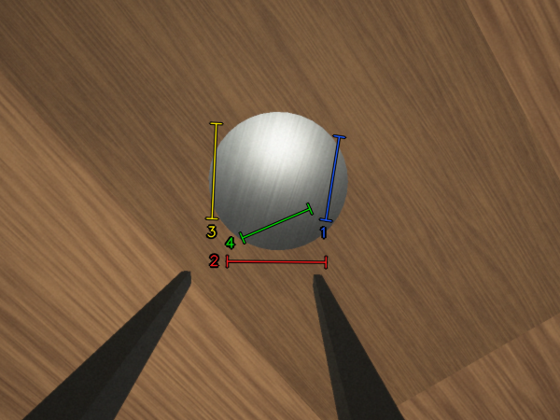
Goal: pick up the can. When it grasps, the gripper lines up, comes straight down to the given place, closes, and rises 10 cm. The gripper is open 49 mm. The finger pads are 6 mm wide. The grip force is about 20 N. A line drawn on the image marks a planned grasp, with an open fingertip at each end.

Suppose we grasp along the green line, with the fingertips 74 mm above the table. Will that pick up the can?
No
